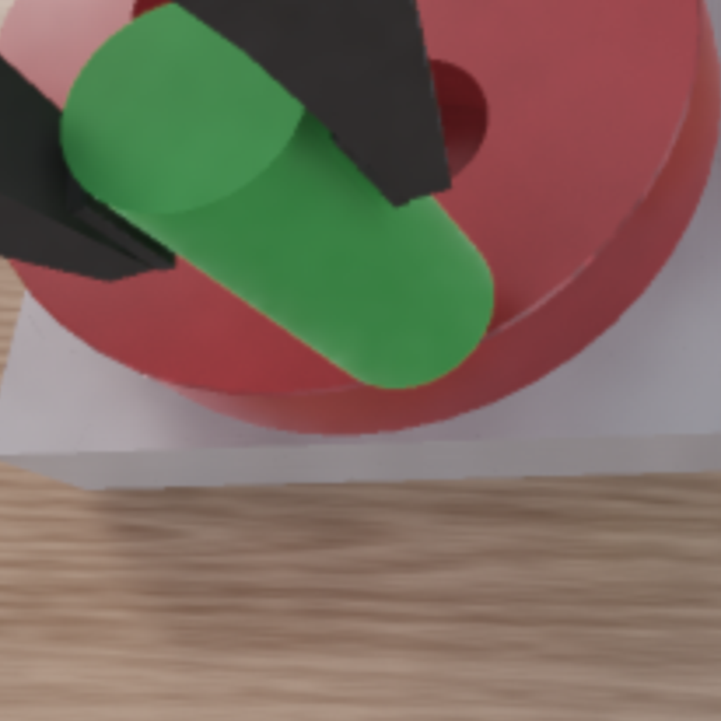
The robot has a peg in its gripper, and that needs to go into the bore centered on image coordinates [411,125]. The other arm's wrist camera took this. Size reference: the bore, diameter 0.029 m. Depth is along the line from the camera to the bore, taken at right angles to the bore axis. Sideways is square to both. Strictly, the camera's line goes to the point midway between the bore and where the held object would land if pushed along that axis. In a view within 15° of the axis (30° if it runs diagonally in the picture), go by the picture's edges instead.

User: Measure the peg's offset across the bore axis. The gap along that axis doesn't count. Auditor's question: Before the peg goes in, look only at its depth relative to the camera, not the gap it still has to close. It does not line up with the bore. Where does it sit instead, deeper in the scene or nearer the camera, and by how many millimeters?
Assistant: Nearer the camera, 35.4 mm

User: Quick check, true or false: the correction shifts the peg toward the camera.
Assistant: False

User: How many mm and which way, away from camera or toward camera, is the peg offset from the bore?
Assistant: 35.4 mm toward the camera.
